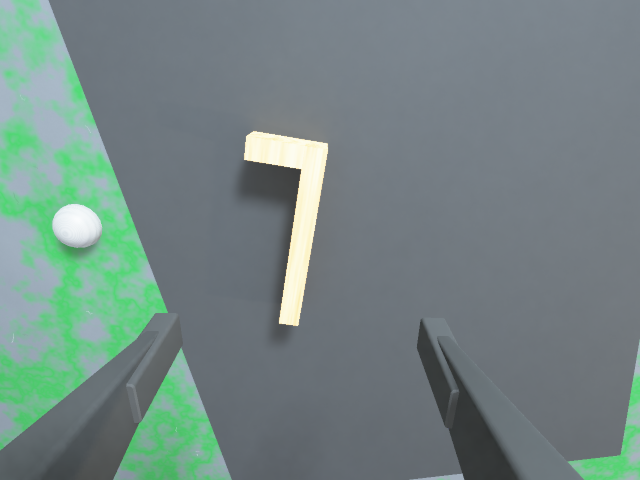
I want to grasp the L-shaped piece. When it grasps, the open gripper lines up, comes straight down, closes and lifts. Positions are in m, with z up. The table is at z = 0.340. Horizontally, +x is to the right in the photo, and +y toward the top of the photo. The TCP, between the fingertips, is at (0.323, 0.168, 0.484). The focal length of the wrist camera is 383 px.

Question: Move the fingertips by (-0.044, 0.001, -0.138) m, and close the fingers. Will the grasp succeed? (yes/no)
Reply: no

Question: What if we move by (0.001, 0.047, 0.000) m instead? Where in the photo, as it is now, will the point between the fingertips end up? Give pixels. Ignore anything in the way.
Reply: (298, 216)

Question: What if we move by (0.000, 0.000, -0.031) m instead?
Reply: (303, 290)
